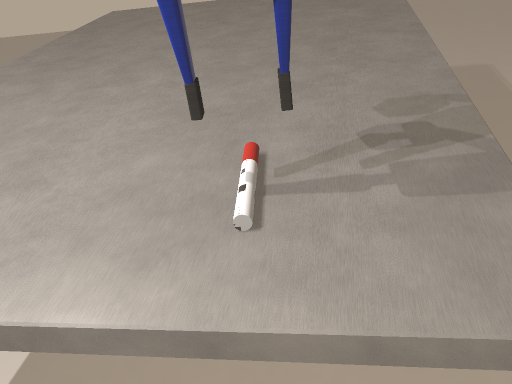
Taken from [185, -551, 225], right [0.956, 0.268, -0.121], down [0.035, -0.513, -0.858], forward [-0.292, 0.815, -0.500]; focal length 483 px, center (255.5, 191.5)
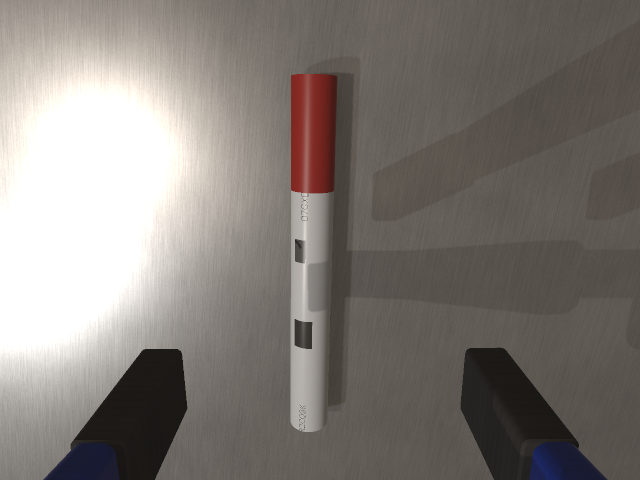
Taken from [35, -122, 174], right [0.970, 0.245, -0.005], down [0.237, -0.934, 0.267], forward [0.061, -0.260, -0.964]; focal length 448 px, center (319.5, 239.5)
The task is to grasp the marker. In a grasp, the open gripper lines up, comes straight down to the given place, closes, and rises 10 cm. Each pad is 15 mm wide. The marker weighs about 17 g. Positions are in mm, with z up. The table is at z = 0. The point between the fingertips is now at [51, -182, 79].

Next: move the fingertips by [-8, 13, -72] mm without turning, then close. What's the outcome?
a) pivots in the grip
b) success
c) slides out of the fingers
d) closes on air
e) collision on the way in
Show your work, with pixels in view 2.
Open fingertips: [224, 241] and [396, 240]
Their height above the table: 6 mm
Way in: clear.
The fingers overlap it by 10 mm from their tips.
Width at the pads: 15 mm
Once gripped, the pads press on it head-on.
Weight: about 17 g
Center of mass: [311, 265], 9 mm horizontally from the middle of where it's gripped
The pads can hold that.
Answer: b

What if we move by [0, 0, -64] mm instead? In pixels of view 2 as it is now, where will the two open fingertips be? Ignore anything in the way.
[234, 284] and [411, 284]

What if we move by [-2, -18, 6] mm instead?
[155, 457] and [435, 457]
